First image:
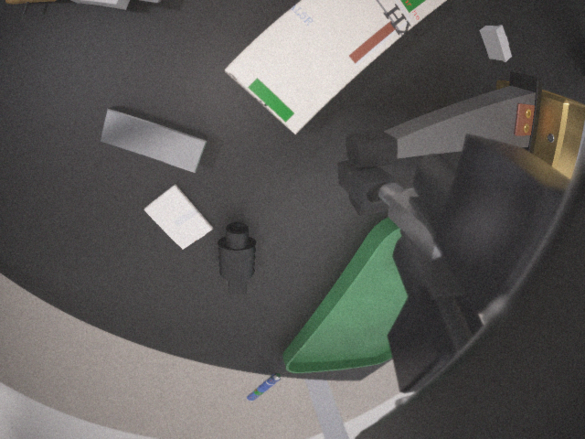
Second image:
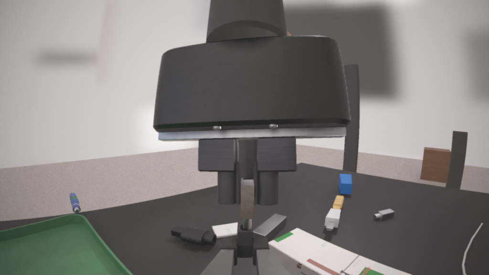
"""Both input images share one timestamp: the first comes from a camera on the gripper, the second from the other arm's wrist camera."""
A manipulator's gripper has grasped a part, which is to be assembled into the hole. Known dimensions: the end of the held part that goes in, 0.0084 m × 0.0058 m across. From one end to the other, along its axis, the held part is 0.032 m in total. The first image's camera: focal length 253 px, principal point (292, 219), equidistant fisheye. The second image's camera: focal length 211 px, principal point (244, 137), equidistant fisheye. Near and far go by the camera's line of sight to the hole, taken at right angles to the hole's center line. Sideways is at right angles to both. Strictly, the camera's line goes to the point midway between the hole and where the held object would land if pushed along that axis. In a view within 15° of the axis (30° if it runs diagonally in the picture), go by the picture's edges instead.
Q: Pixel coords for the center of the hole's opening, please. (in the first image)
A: (379, 193)
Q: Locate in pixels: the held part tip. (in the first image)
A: (388, 190)
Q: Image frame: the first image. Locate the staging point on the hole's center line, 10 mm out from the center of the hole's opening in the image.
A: (394, 206)
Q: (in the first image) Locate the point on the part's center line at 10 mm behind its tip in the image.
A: (404, 203)
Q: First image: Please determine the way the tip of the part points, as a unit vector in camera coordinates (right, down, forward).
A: [-0.24, -0.51, 0.82]
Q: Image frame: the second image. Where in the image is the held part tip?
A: (247, 226)
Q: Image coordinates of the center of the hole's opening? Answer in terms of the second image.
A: (245, 226)
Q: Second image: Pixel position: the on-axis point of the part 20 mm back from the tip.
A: (247, 200)
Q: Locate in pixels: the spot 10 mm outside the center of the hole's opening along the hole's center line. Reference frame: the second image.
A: (245, 214)
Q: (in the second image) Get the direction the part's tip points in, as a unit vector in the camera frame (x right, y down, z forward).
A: [0.00, 0.99, 0.11]
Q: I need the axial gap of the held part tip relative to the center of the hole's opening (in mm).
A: 1.7
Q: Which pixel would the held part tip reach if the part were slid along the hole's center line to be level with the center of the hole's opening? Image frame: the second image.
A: (247, 228)
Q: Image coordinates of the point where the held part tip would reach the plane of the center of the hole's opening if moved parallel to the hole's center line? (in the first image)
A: (385, 188)
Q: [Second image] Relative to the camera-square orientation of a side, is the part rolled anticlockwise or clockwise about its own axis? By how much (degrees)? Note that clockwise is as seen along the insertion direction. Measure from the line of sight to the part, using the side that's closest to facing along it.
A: Can't tell exactly from this view: somewhere between 9.0 deg clockwise and 28.0 deg anticlockwise. I'd look again from closer, or from another side.
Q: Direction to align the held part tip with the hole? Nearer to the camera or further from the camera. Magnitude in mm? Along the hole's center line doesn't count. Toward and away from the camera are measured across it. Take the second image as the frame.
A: 2.7 mm further
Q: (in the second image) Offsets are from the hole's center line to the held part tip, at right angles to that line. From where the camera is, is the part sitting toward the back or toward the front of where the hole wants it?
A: front
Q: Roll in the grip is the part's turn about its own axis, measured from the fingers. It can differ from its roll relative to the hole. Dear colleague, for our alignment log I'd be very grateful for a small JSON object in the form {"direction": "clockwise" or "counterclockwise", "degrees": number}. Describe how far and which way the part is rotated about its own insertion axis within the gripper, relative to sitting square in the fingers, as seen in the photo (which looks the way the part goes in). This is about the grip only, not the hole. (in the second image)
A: {"direction": "counterclockwise", "degrees": 8.6}
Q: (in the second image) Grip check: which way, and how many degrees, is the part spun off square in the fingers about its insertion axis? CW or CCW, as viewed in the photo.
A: CCW 8.6°
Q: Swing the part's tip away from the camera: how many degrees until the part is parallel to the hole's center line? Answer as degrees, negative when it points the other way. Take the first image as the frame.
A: 0.0
